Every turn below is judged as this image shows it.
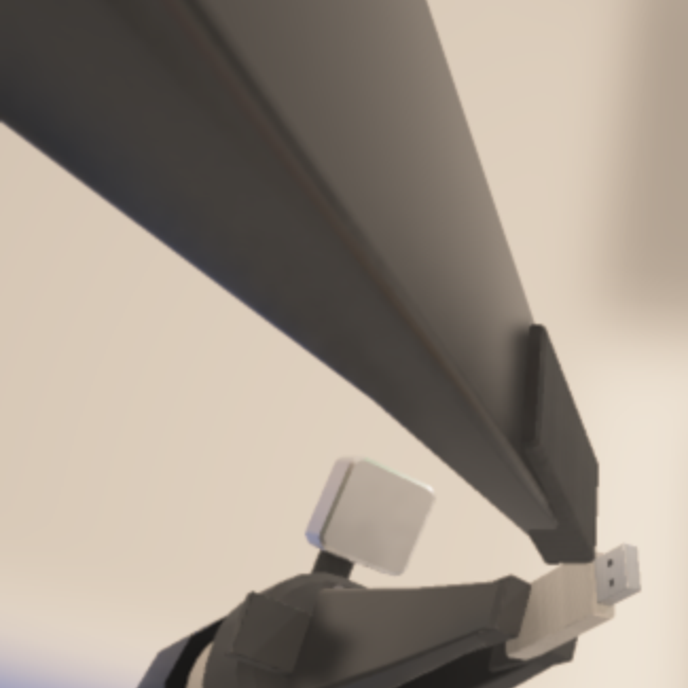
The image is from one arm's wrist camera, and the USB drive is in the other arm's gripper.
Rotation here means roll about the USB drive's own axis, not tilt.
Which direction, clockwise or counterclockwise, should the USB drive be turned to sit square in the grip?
clockwise

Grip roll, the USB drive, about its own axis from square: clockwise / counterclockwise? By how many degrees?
13.0° counterclockwise
